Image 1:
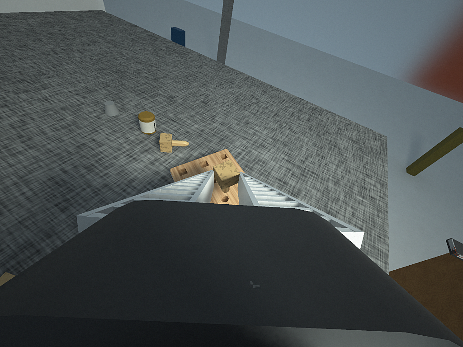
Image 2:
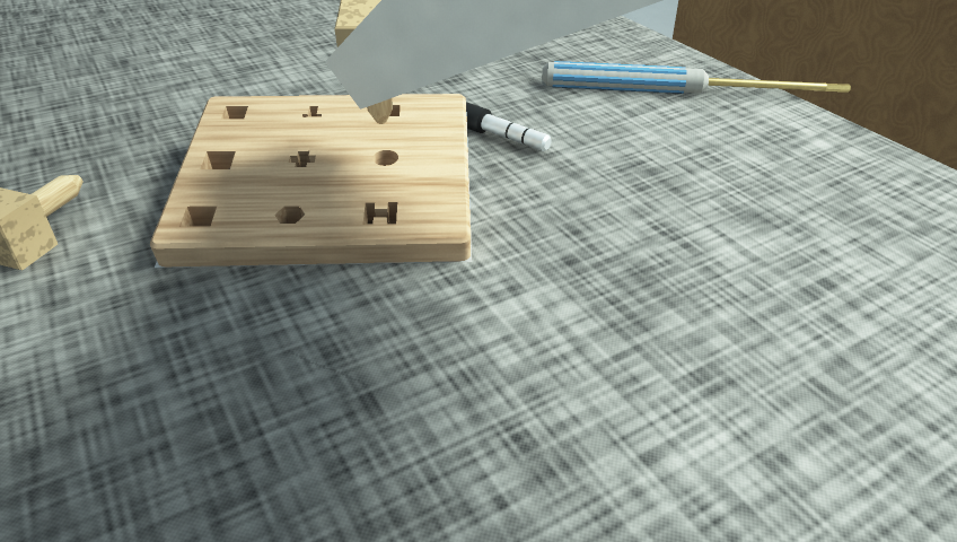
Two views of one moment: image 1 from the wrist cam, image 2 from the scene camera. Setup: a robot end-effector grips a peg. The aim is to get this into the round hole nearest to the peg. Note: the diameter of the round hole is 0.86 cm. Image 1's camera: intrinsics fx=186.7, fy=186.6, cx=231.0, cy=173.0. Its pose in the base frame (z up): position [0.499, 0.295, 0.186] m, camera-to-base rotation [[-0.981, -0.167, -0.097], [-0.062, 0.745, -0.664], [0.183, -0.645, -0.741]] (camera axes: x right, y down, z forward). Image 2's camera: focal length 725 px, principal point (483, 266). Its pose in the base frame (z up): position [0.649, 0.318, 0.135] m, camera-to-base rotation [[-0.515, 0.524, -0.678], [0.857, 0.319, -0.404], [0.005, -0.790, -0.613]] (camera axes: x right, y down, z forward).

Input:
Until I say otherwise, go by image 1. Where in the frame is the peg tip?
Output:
(225, 191)
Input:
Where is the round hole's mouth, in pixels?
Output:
(224, 198)
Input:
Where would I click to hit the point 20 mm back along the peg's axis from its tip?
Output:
(225, 180)
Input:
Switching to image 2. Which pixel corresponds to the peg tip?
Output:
(381, 120)
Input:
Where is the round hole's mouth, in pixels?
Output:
(385, 157)
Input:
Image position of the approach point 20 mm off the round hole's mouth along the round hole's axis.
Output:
(380, 106)
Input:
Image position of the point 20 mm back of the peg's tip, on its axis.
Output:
(375, 65)
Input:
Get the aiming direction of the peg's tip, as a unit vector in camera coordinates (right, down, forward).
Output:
[-0.01, 0.69, 0.72]
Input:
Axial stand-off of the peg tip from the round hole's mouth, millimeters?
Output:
14.6 mm
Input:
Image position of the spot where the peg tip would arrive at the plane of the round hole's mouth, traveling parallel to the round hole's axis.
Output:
(385, 157)
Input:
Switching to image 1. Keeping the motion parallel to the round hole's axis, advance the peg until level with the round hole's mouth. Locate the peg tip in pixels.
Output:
(224, 198)
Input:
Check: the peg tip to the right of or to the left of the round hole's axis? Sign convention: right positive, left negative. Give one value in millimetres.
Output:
0.0
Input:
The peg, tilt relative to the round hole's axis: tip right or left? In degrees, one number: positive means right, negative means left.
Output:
0.1
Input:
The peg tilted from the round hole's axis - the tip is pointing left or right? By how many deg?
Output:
0.1 degrees right
